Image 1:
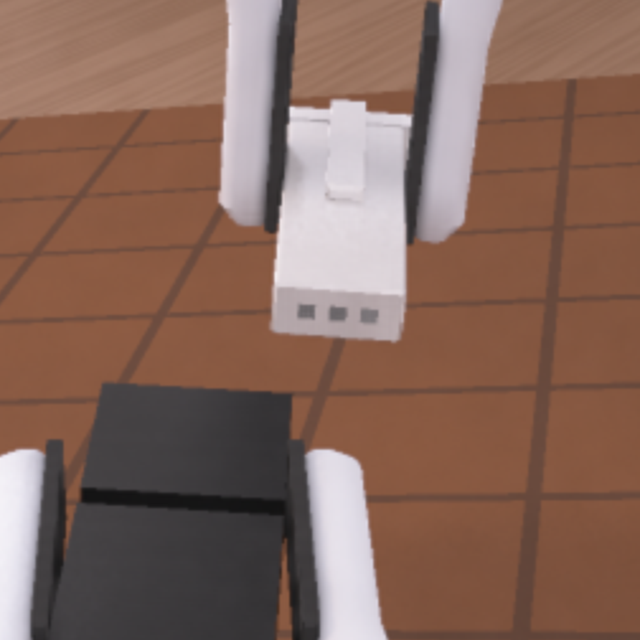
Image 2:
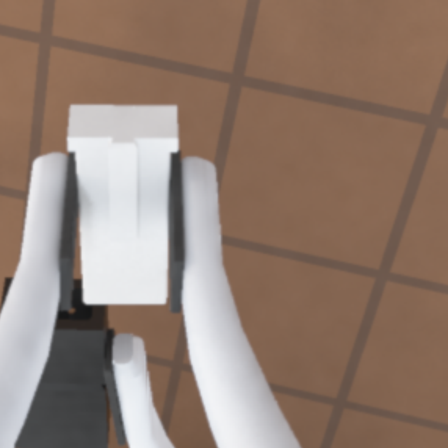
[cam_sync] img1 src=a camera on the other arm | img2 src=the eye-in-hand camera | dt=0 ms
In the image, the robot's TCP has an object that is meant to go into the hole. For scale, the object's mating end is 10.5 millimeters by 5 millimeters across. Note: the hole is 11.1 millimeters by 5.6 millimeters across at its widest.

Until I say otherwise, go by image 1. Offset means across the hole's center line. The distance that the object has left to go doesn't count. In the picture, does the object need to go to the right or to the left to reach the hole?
It needs to go to the left.

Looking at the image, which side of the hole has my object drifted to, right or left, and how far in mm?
Right, 10.2 mm

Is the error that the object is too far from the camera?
No
